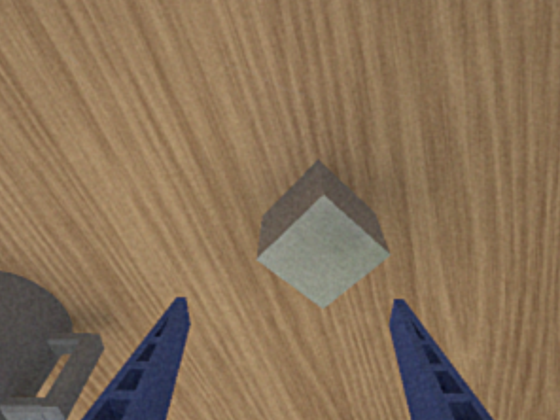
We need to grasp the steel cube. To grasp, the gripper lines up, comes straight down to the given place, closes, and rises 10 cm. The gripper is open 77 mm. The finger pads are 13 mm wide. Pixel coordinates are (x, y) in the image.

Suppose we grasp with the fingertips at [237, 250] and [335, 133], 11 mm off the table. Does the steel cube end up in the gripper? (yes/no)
yes
